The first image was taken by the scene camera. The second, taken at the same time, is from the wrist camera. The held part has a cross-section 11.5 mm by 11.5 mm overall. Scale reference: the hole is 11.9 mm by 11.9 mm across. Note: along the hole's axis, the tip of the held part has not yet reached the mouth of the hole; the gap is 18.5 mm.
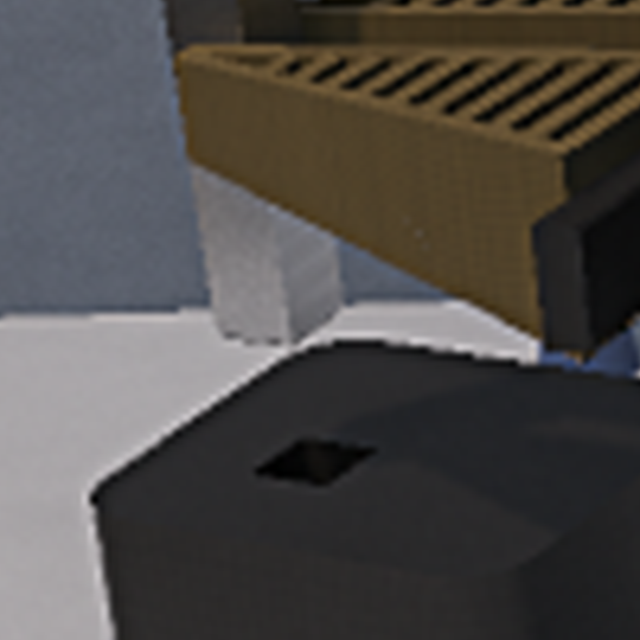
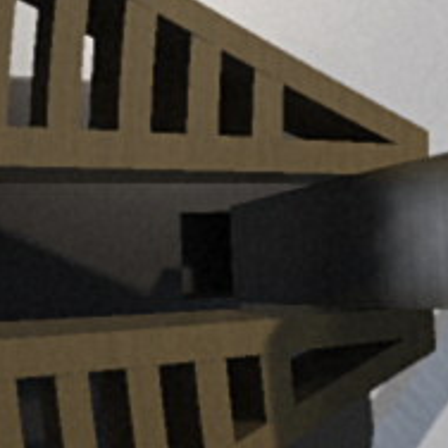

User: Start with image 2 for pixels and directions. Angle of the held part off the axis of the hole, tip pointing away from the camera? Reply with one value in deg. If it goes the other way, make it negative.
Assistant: 0.0

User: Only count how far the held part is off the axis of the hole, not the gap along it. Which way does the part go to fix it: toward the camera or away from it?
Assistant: Toward the camera, 2 mm.

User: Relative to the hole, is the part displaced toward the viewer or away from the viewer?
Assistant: Away from the viewer

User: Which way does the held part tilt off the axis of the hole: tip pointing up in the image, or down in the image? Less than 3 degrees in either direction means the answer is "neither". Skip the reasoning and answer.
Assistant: neither

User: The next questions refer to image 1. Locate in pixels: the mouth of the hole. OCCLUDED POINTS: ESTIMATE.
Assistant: x=313, y=461

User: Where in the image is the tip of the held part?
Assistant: x=282, y=326

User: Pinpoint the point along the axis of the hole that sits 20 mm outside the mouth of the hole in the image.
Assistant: x=293, y=317

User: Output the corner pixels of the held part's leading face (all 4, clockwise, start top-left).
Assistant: x=226, y=338, x=272, y=306, x=337, y=315, x=291, y=347

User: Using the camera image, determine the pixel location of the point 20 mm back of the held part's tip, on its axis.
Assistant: x=258, y=180

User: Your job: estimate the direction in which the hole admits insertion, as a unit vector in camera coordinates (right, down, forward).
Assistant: [0.18, 0.90, 0.41]

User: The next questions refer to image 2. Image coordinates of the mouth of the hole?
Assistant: x=219, y=254

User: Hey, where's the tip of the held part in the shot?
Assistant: x=271, y=253

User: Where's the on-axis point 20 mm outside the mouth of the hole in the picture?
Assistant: x=261, y=254

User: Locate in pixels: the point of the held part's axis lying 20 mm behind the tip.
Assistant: x=329, y=247

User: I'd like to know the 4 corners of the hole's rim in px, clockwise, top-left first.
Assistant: x=179, y=211, x=254, y=211, x=258, y=295, x=183, y=300

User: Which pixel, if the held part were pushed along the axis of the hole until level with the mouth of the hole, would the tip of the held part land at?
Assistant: x=231, y=253

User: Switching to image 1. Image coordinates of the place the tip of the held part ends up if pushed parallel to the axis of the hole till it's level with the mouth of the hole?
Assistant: x=300, y=460

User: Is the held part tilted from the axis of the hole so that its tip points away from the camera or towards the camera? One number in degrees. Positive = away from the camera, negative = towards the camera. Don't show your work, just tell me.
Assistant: 1.2
